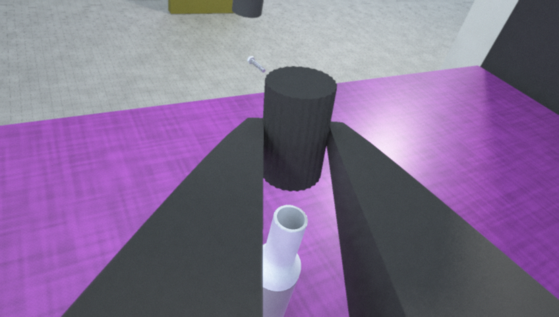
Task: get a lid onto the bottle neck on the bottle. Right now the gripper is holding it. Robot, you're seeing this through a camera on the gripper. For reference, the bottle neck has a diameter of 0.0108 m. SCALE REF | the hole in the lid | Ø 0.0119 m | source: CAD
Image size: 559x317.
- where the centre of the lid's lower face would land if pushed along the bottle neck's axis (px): [280, 207]
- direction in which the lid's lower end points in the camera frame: [-0.07, 0.79, 0.61]
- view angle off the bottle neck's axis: 42 deg
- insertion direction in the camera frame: [-0.18, 0.74, 0.65]

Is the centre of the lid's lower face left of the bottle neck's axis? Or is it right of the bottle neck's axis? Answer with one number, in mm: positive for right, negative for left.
-4
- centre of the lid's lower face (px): [290, 170]

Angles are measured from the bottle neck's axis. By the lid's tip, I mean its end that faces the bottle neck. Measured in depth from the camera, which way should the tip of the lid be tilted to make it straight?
Away from the camera

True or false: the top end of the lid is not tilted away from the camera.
False
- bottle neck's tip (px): [290, 217]

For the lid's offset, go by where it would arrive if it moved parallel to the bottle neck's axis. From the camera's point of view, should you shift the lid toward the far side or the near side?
The near side
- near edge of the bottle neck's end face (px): [287, 231]

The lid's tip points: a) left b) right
b

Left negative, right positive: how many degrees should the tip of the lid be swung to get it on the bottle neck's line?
-7°
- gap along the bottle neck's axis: 16 mm
